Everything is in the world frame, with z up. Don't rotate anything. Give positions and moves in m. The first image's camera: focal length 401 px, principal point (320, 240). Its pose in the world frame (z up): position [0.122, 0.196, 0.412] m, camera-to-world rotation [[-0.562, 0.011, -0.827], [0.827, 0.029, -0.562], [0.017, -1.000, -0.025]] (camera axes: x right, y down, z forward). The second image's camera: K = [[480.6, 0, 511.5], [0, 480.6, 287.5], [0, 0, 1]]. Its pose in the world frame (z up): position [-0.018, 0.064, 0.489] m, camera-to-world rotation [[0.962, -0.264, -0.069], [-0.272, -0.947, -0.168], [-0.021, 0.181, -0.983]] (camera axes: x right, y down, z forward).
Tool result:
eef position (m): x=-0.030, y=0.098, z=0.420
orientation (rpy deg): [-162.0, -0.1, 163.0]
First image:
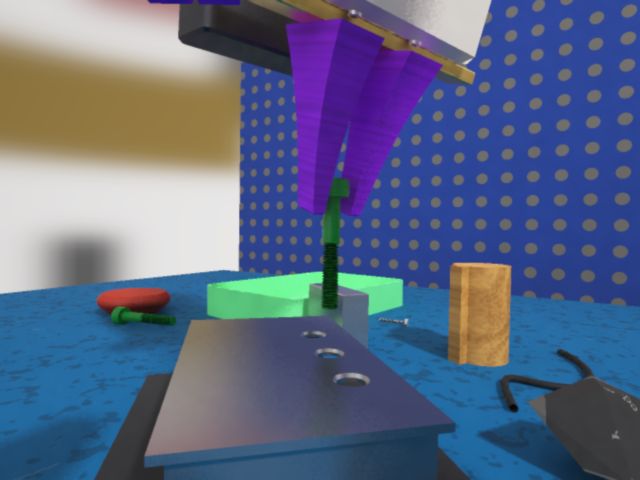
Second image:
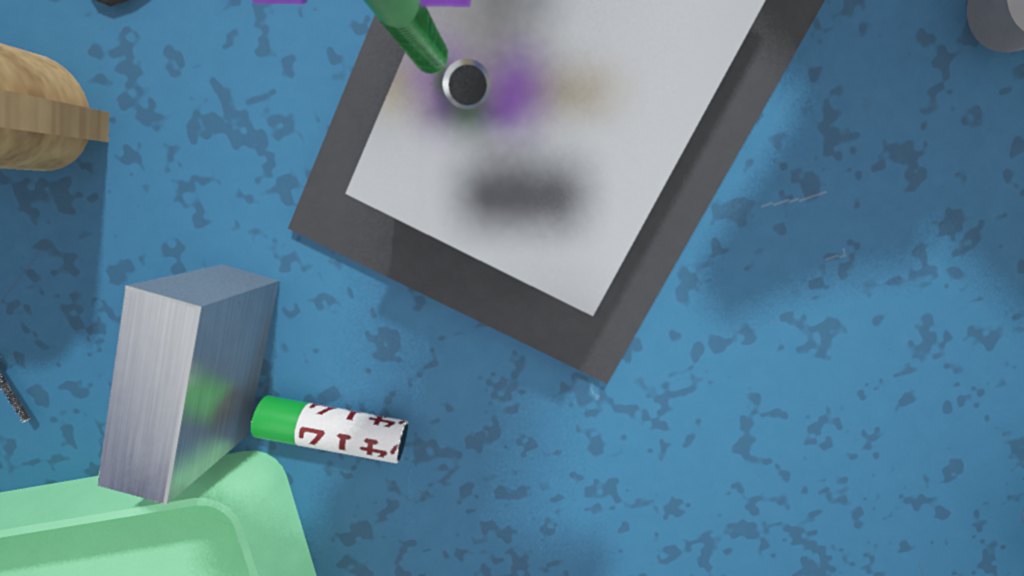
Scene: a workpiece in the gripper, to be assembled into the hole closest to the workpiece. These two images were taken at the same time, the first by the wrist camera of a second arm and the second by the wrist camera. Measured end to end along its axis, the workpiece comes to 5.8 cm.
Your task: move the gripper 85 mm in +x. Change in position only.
x=0.085, y=0.000, z=0.000
